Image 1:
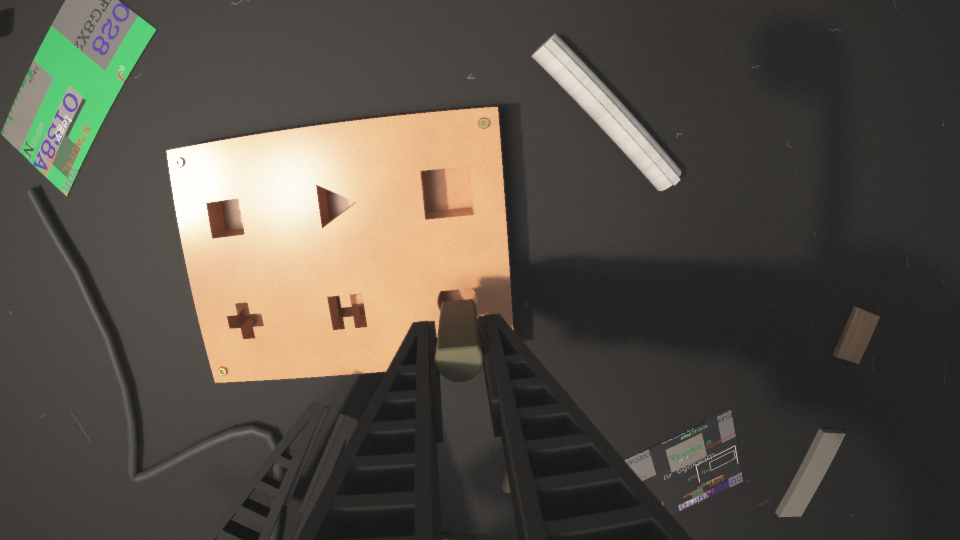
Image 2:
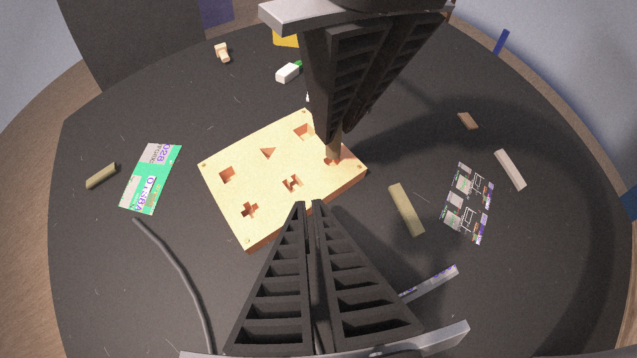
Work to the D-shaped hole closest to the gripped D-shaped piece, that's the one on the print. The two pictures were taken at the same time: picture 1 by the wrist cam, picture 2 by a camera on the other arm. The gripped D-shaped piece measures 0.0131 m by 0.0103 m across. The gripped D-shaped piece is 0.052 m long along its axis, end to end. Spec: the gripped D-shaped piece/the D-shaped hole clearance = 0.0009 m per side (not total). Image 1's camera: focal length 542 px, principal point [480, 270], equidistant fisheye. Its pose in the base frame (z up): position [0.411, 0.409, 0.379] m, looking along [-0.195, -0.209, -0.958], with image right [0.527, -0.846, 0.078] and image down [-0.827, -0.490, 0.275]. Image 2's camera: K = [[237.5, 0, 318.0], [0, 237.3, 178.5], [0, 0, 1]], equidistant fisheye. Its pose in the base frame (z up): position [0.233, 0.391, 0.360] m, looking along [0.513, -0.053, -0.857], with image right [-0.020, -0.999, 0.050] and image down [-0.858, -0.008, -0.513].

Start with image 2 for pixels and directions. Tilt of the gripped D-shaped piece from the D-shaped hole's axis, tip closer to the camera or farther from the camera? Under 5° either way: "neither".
neither
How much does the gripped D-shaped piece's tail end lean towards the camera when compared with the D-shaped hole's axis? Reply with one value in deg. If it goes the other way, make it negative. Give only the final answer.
-2
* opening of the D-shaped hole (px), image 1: [457, 301]
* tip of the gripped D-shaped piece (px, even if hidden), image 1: [458, 309]
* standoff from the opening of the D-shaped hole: 8 mm
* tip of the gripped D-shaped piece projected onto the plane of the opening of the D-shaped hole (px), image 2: [332, 159]
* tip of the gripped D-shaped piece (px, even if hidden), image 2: [332, 154]
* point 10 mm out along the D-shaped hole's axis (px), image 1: [458, 310]
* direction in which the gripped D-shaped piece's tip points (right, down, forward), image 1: [-0.04, -0.20, 0.98]
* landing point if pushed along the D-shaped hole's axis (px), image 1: [457, 302]
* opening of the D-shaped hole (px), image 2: [331, 159]
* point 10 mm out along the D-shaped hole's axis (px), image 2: [332, 152]
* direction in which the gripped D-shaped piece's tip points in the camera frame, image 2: [0.03, 0.55, 0.83]
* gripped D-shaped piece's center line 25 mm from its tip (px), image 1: [458, 330]
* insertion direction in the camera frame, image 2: [-0.05, 0.51, 0.86]
